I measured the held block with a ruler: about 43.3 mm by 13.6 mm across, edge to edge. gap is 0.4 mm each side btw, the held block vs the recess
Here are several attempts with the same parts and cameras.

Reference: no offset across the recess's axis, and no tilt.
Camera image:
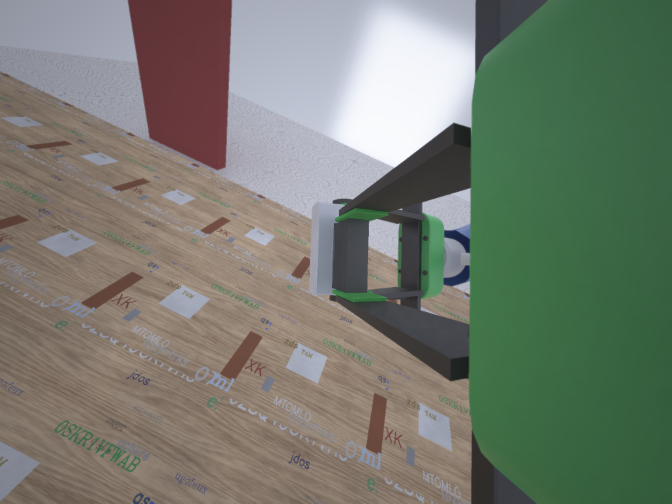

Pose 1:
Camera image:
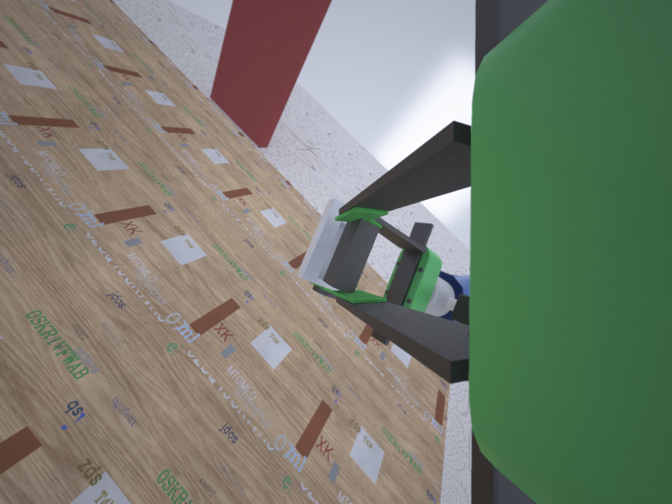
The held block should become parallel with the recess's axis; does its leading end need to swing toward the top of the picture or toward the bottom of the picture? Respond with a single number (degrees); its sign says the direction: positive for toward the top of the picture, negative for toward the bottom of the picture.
0
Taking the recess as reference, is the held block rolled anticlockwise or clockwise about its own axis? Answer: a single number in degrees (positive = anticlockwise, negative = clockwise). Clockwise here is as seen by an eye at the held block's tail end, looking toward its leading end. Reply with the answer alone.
0
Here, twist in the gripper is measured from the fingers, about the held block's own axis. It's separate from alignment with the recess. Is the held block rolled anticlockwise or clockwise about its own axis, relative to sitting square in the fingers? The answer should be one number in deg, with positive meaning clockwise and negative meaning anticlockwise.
+20
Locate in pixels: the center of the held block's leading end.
(343, 254)
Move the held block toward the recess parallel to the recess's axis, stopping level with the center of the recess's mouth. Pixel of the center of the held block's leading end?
(338, 253)
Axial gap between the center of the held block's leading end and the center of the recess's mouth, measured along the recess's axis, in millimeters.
12.0 mm

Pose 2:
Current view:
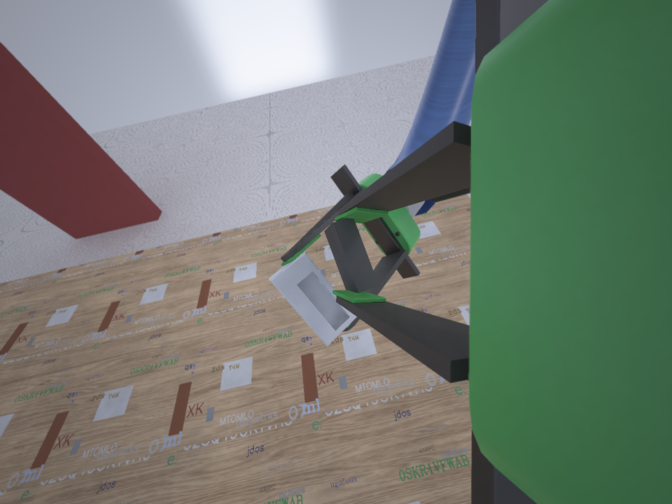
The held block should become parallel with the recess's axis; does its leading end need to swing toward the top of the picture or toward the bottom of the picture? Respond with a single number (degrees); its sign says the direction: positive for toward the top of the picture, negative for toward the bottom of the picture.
+4
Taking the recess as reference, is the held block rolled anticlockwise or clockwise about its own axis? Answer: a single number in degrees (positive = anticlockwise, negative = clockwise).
-20
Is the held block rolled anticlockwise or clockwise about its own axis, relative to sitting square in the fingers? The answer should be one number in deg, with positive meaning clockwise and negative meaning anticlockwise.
-21
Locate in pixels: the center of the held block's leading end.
(344, 257)
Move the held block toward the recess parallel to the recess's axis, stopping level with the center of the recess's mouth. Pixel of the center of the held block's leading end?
(338, 257)
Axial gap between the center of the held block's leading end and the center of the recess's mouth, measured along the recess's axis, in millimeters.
10.7 mm

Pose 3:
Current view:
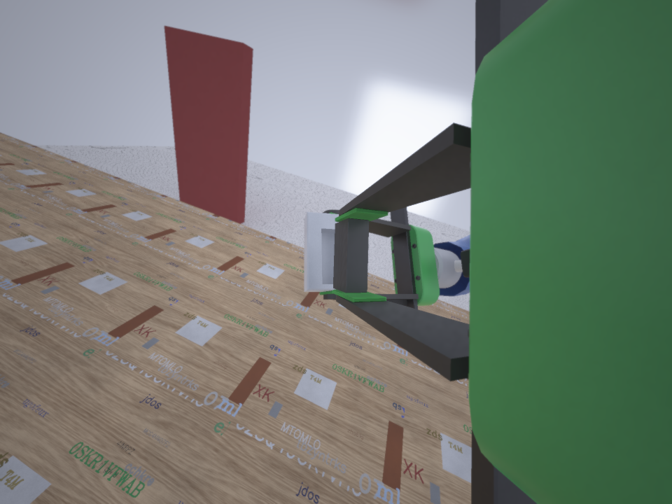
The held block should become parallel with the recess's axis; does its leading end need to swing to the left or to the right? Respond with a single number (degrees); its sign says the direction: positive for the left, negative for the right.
-5
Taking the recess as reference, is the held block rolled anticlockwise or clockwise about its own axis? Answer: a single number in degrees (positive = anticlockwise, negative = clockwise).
0
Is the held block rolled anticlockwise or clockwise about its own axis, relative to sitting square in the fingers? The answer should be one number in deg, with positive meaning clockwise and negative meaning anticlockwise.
0
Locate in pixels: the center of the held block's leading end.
(343, 256)
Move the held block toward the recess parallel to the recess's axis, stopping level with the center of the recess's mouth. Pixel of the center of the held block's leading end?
(334, 262)
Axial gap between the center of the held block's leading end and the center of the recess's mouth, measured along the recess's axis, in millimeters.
23.7 mm

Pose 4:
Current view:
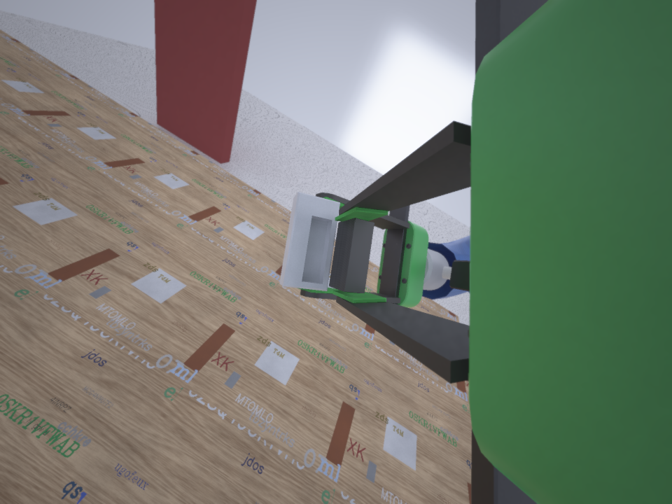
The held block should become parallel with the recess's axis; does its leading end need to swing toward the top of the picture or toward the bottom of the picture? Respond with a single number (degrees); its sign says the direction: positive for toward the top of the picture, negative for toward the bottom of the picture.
-1
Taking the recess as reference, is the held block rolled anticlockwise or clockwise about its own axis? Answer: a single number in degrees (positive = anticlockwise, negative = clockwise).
0
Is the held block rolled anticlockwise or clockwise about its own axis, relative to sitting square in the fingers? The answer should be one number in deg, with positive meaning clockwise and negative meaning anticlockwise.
+7
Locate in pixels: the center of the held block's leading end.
(342, 255)
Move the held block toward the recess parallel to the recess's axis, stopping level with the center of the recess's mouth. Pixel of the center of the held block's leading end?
(340, 255)
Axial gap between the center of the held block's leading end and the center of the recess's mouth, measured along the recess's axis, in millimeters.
3.4 mm
